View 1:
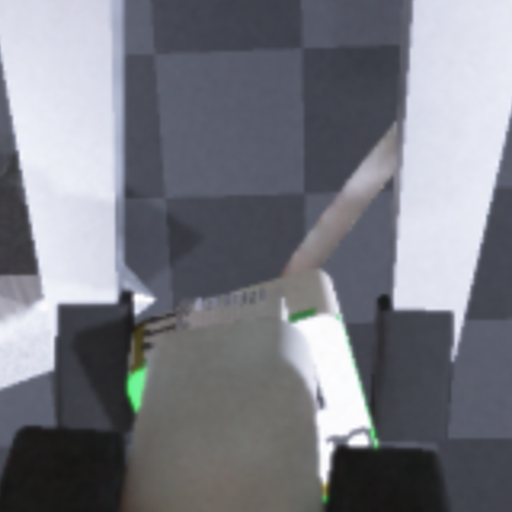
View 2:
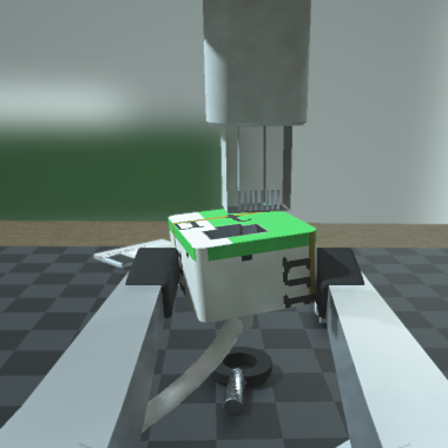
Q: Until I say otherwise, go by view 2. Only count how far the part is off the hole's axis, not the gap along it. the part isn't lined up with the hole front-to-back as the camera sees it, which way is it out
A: forward, toward the camera
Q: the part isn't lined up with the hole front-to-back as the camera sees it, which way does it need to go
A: back, away from the camera
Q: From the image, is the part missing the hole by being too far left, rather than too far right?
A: No
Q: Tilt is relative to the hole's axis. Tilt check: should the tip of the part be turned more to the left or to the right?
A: right
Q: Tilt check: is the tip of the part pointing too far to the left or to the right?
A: left
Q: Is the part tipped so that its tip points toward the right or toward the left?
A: Its tip points toward the left.
